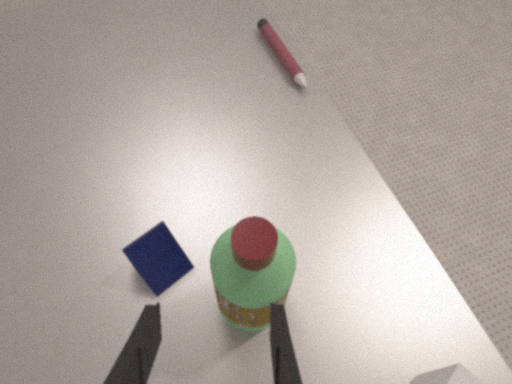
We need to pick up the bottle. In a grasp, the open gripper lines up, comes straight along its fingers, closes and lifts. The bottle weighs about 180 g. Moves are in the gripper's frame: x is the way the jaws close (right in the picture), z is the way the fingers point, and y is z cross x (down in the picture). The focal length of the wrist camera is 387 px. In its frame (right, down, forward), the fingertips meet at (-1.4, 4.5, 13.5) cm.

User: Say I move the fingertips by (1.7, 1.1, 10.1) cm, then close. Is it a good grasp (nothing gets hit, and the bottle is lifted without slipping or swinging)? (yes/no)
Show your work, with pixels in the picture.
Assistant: Open fingertips: (225, 242) and (287, 243)
Their height above the table: 11.0 cm
Way in: clear.
The fingers overlap it by 1.9 cm from their tips.
Width at the pads: 2.7 cm
Once gripped, the pads press on it head-on.
Weight: about 180 g
Center of mass: (252, 276)
The pads can hold that.
Answer: yes

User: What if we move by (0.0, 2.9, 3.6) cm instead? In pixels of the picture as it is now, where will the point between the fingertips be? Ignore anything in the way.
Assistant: (222, 332)

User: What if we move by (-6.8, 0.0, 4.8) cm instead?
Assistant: (77, 262)

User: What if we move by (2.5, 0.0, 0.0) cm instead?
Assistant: (286, 320)

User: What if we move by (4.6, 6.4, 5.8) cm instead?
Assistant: (310, 366)

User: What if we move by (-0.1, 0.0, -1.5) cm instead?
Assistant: (207, 348)
